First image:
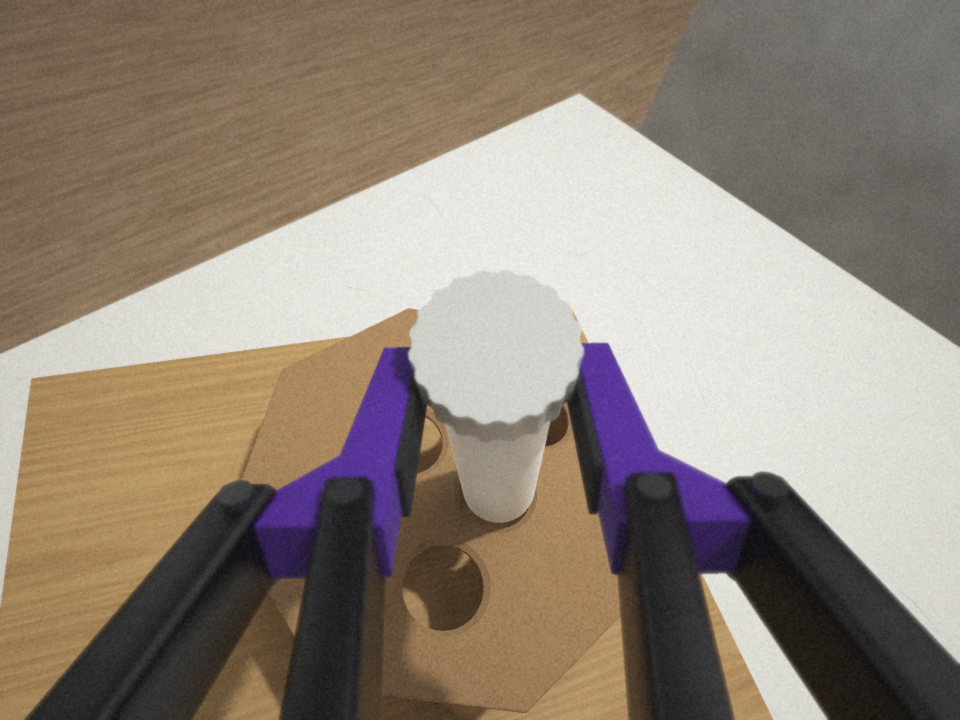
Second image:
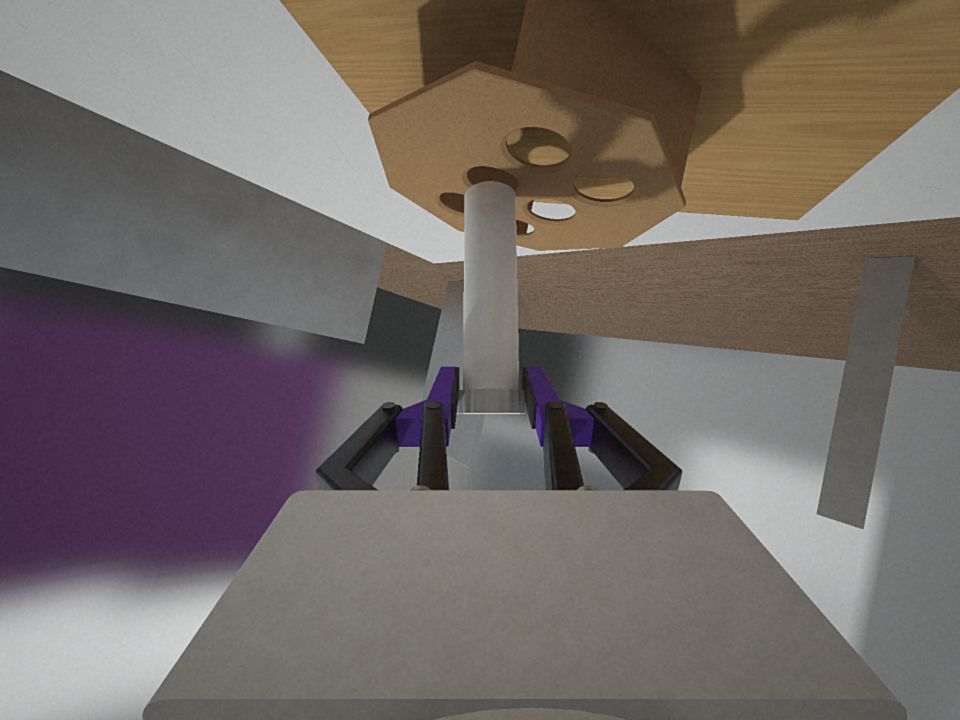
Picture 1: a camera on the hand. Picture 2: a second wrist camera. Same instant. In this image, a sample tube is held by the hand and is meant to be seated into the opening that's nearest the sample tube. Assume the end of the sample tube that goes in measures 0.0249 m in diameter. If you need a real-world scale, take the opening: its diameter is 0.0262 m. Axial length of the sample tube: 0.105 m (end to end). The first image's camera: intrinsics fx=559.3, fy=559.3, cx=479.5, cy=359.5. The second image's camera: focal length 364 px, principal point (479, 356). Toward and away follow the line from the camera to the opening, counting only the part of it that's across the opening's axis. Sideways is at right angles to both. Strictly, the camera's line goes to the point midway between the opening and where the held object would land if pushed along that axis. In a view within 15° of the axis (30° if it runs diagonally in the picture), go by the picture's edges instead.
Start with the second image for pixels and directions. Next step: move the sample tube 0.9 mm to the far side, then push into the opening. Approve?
Not yet. Tilt the sample tube's tail end 11.5 deg left and 9.4 deg to the far side, pivoting on its tip. Then make that move, and guide it straight in.
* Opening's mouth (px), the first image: (495, 490)
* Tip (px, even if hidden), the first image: (498, 486)
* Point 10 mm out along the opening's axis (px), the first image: (501, 479)
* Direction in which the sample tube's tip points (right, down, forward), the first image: [0.04, 0.45, 0.89]
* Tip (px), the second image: (490, 195)
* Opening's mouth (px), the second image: (492, 184)
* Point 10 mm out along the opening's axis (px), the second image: (487, 203)
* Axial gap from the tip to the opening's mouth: 6.3 mm
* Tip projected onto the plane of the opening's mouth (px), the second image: (492, 183)
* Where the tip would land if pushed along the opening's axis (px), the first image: (495, 493)
